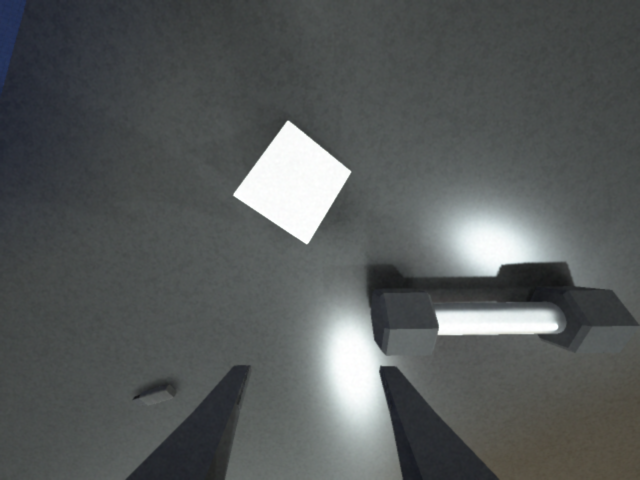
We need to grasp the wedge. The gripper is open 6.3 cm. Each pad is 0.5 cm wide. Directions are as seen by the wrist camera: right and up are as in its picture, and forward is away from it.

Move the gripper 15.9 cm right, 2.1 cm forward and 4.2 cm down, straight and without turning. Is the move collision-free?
Yes

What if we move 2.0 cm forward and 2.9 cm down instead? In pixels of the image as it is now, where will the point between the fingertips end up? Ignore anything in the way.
(316, 398)

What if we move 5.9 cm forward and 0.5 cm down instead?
(317, 331)

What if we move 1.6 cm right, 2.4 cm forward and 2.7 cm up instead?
(343, 300)

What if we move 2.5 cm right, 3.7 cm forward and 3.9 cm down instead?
(354, 396)

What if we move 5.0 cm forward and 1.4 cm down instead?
(316, 348)

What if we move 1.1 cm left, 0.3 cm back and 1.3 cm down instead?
(291, 398)

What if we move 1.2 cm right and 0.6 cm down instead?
(340, 380)

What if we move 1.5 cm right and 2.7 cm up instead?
(345, 313)
